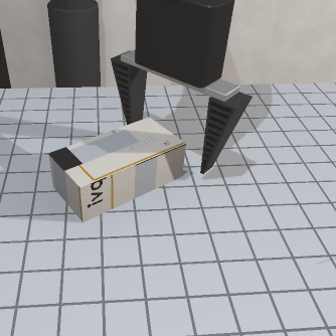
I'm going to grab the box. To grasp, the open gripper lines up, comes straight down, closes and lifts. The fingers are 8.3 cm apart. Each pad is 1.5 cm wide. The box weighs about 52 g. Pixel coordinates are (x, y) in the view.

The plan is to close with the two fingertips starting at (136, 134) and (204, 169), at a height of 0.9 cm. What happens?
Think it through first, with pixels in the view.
Way in: clear.
The fingers overlap it by 2.9 cm from their tips.
They meet a corner or a slope.
That's too steep for friction to hold.
Answer: It slips out as the fingers close.
